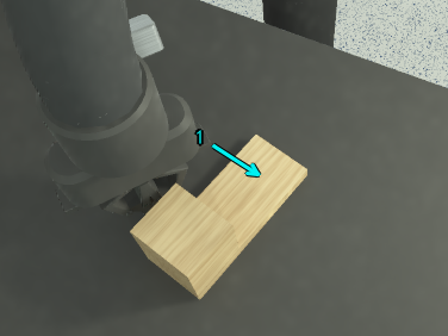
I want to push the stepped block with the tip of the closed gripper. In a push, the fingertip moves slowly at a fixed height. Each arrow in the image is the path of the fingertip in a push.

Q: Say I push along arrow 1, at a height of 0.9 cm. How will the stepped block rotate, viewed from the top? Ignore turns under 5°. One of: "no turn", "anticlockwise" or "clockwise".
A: clockwise
